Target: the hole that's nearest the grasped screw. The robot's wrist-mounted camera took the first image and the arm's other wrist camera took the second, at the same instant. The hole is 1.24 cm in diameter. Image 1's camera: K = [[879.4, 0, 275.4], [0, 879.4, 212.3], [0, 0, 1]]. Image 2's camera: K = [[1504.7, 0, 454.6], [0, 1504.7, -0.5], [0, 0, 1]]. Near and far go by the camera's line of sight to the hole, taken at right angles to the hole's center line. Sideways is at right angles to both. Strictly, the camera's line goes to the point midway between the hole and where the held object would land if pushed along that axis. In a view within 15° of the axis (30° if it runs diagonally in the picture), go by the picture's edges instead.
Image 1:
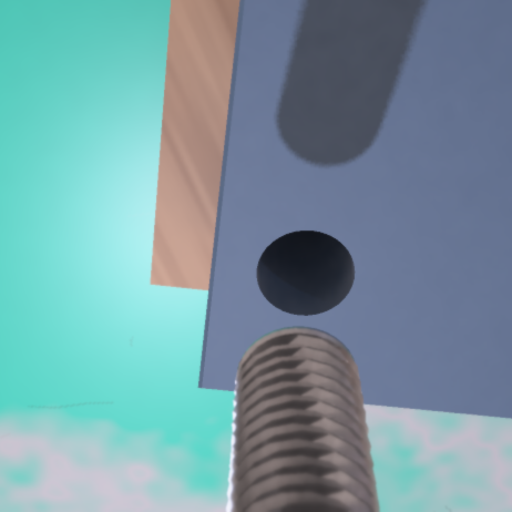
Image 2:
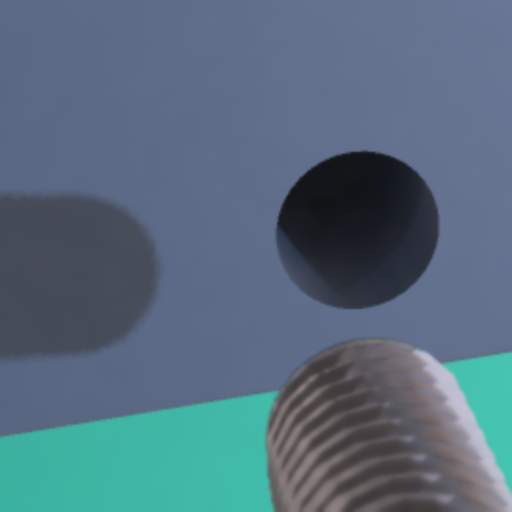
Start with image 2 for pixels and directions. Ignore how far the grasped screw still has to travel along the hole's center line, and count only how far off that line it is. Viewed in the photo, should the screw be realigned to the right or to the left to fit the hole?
Right

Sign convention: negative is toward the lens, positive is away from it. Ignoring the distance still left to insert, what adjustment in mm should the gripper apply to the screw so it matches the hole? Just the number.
-1

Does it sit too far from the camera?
Yes.

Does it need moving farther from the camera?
No.
